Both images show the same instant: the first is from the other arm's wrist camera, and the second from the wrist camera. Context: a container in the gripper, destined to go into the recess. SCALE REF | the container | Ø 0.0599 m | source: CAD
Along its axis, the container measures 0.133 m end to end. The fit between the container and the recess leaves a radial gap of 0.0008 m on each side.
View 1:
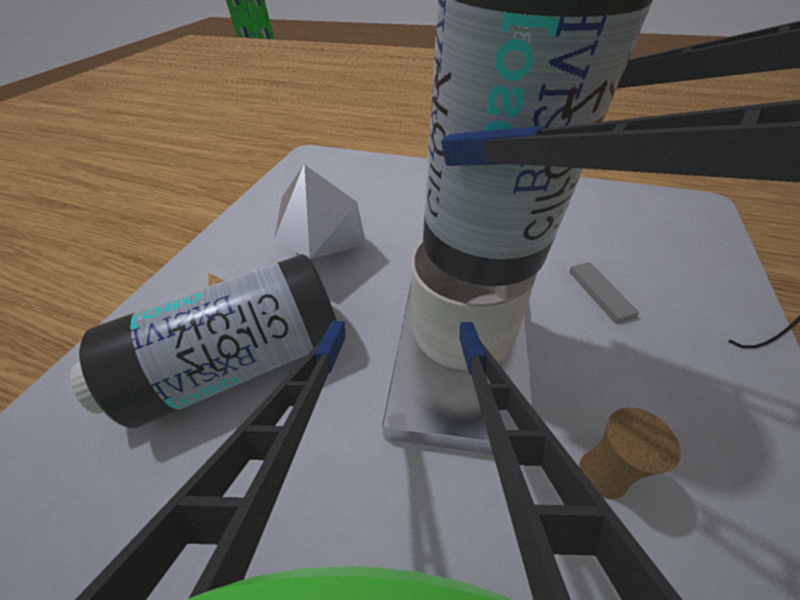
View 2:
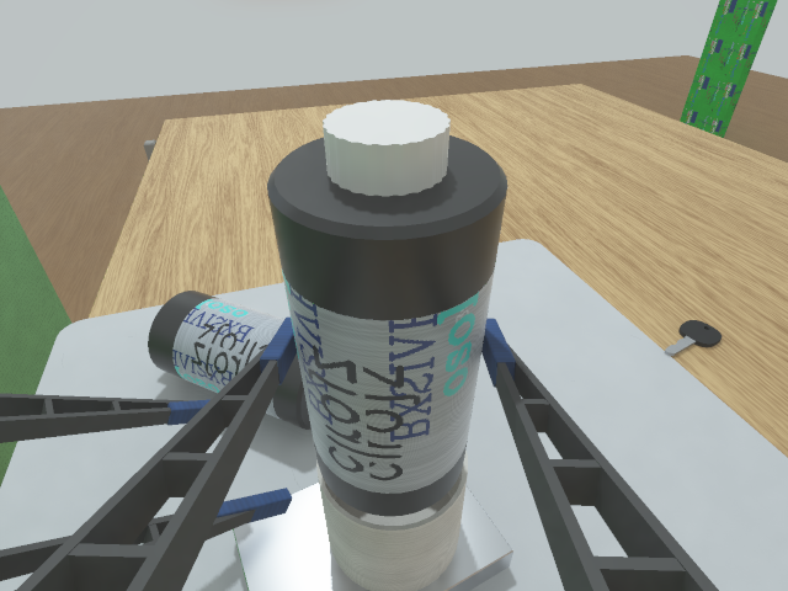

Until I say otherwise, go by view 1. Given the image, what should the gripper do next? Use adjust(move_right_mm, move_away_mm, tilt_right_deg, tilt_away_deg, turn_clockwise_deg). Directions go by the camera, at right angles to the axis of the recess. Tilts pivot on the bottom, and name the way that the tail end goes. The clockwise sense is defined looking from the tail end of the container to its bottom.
adjust(-3.9, 2.2, -3, 1, 0)
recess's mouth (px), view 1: x=472, y=260
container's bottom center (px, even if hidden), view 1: x=483, y=244
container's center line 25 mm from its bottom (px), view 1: x=493, y=201
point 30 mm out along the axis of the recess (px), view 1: x=479, y=211
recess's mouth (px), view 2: x=392, y=456
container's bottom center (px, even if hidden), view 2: x=390, y=446
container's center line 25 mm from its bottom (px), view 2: x=390, y=408
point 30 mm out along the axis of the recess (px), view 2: x=391, y=410
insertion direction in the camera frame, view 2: [0.02, 0.81, 0.58]
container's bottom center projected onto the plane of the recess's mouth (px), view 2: x=391, y=465
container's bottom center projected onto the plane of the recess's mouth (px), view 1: x=480, y=264

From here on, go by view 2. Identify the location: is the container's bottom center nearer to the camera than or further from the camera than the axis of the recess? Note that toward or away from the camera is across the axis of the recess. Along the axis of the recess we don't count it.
nearer

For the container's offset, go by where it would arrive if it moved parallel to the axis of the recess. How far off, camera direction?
4.4 mm too close to the camera.

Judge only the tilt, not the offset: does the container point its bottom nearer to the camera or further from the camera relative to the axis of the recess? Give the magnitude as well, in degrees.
3 degrees further

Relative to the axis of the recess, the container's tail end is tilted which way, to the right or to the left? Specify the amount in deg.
0 degrees

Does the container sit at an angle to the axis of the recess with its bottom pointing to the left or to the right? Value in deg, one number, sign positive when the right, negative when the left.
0
